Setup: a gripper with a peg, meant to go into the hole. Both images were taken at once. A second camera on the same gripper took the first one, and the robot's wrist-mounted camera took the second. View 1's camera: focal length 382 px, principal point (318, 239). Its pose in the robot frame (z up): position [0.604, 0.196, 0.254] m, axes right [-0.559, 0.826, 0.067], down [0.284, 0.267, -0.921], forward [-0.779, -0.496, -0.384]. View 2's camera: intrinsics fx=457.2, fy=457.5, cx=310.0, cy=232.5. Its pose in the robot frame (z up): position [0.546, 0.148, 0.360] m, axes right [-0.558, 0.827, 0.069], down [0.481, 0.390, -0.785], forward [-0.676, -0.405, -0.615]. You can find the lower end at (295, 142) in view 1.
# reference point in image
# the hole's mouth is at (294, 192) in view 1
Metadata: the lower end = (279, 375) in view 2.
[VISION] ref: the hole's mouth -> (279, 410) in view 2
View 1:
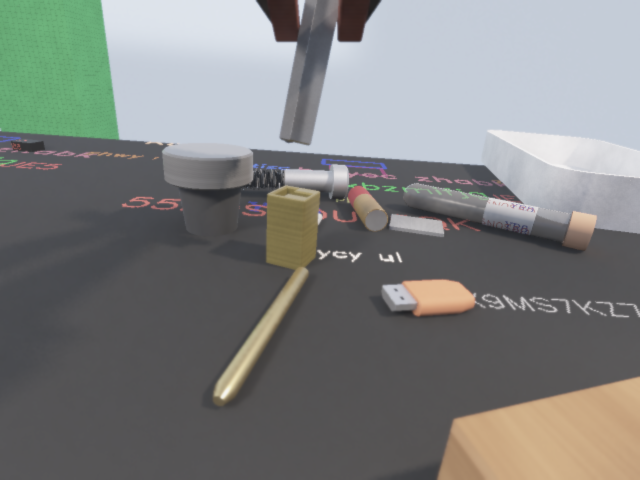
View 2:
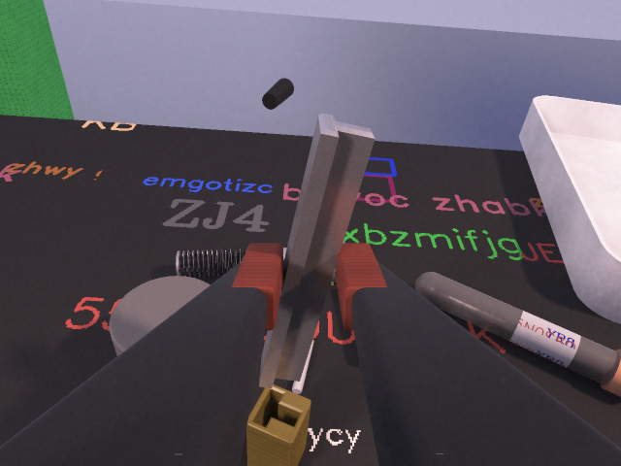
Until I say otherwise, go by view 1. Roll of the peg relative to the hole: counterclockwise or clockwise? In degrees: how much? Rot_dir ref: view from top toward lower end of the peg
23° counterclockwise
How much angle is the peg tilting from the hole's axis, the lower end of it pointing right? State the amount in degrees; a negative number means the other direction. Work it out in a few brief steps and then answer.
Lower end at (295, 142)
50 mm back along its center line: (321, 13)
If it were straight, that would be at (301, 6)
The difference has a component of 20.6 px right
At about 2.62 px/mm, that's 20.6 / 2.62 = 7.9 mm
Its top leans asin(7.9 / 50) = 9° that way, so its lower end points left
So: -9
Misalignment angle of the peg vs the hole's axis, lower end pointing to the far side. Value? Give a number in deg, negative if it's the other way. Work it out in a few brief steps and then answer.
If it were straight, the peg would be seen about 81° from end-on
It's seen about 87° from end-on
Its top leans 87 - 81 = 6° to the far side, so its lower end points to the near side
So: -6
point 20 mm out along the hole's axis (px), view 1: (296, 147)
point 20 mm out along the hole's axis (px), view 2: (281, 378)
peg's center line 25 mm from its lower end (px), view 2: (294, 319)
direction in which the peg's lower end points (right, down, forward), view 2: [-0.22, 0.83, 0.51]
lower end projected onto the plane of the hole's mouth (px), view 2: (277, 411)
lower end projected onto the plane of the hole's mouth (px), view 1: (293, 192)
